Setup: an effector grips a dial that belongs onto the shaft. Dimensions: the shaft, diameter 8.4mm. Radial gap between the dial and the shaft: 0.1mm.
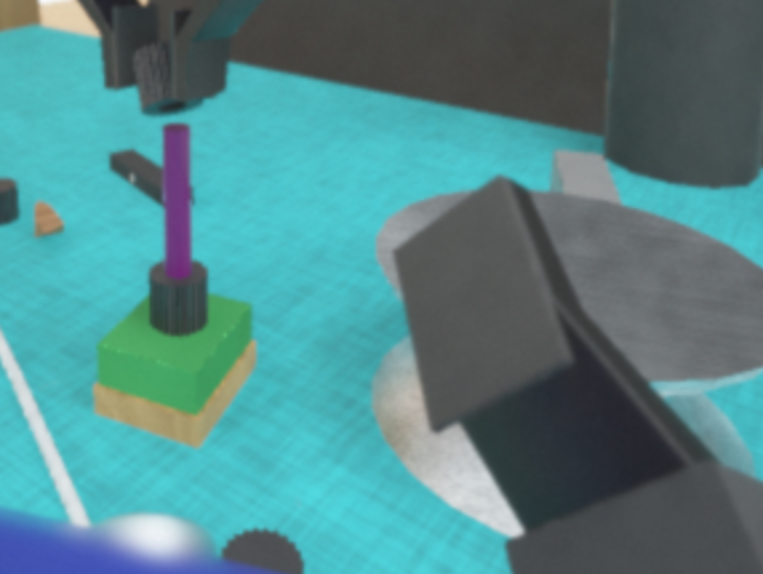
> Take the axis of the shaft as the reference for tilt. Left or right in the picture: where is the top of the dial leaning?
Left
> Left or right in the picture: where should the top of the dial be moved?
Right
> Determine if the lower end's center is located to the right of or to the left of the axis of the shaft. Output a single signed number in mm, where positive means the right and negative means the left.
-1.0
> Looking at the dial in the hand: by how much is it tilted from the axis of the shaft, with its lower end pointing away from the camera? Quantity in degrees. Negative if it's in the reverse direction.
-34
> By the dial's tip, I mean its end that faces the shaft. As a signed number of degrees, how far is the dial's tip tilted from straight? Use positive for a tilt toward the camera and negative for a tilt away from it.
+34°
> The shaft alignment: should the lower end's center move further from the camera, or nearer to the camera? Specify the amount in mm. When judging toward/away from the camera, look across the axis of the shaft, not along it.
Hard to tell from this view: probably between 6.0 mm nearer and 5.0 mm further. I'd look again from closer, or from another side.
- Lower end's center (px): (172, 106)
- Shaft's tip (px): (176, 127)
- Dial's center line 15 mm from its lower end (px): (164, 58)
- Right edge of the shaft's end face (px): (190, 126)
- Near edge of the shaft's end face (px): (176, 131)
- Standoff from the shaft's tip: 6.6 mm
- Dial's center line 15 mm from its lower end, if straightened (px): (171, 56)
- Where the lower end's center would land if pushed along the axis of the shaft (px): (172, 128)
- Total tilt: 35°
